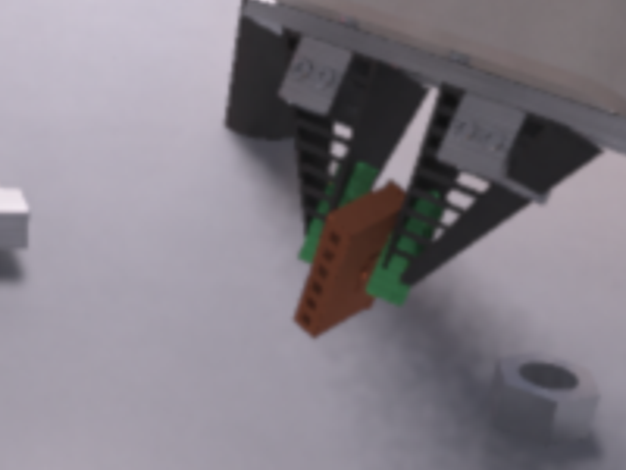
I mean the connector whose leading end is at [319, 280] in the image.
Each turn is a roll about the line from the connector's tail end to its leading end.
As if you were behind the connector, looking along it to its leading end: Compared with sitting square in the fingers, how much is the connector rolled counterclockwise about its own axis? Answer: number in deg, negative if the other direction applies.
19

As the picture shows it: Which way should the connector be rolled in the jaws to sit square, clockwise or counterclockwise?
Counterclockwise
